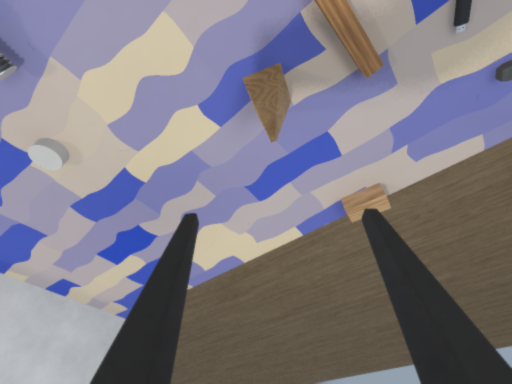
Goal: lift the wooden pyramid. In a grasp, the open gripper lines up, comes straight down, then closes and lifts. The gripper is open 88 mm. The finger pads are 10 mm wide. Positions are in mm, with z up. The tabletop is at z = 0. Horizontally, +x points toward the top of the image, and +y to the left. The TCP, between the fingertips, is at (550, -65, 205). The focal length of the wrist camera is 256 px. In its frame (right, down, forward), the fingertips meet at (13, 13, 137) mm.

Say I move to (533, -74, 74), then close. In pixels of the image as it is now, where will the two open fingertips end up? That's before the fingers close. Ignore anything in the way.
(232, 129) and (323, 126)

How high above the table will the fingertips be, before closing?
74 mm

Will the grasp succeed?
No
